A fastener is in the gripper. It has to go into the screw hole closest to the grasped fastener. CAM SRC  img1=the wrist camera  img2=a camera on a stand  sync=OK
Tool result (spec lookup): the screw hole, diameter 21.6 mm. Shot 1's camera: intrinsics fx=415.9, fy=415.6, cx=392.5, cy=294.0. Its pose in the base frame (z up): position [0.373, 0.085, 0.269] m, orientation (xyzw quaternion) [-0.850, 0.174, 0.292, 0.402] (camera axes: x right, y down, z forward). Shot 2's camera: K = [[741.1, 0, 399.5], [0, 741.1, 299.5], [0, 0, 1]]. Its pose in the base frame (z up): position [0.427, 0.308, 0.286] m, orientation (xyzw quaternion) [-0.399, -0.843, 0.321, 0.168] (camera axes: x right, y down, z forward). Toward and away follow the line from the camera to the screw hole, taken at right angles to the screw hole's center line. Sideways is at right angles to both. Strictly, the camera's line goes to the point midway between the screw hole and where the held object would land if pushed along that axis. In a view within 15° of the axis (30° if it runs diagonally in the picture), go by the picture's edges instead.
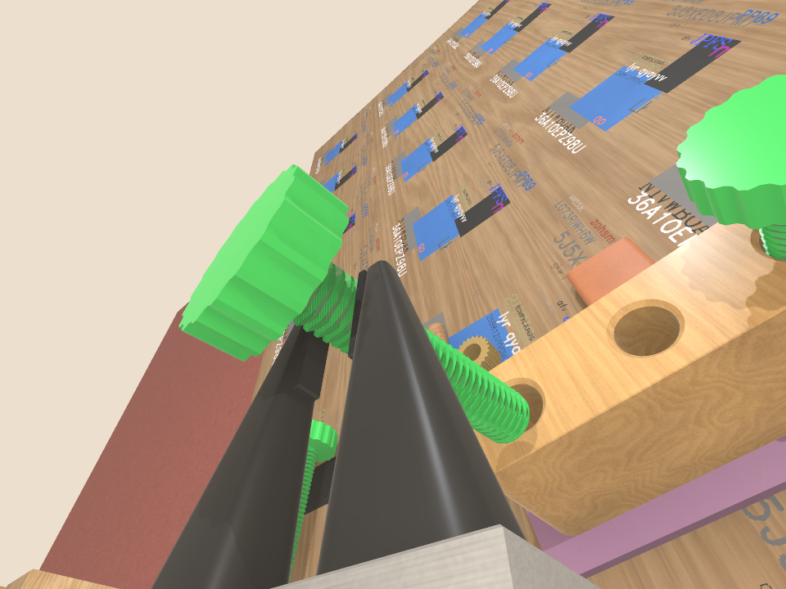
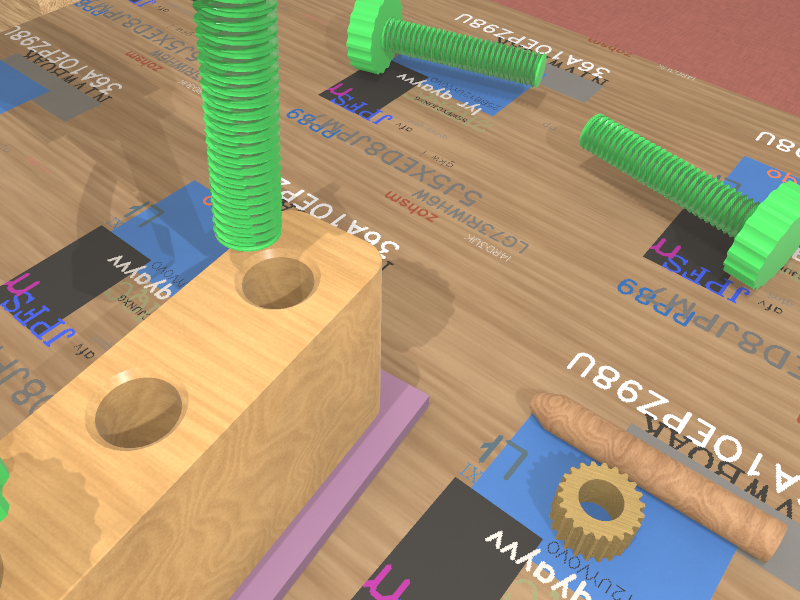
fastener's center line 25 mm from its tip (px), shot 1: [464, 390]

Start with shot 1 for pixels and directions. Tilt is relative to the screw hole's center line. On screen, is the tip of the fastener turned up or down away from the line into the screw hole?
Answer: up
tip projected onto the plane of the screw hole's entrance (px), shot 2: [252, 259]
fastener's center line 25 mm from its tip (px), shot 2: [244, 158]
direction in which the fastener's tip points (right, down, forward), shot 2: [-0.09, 0.73, 0.67]
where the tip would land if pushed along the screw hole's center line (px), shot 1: [522, 430]
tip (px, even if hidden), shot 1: [507, 418]
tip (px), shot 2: [248, 232]
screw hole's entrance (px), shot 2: [277, 277]

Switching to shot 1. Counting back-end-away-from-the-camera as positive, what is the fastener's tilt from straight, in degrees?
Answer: 3 degrees
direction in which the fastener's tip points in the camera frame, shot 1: [0.72, 0.52, 0.47]

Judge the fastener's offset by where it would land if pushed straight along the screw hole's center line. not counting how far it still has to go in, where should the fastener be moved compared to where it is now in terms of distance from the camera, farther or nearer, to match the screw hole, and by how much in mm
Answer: farther, 9.8 mm

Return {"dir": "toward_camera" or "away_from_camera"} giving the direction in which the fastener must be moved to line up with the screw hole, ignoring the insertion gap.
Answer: {"dir": "away_from_camera"}
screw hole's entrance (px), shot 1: [515, 405]
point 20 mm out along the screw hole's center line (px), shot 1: [489, 382]

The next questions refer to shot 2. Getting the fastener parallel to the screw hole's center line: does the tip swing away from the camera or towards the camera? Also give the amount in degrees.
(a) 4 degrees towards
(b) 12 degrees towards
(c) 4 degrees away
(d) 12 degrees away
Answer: c
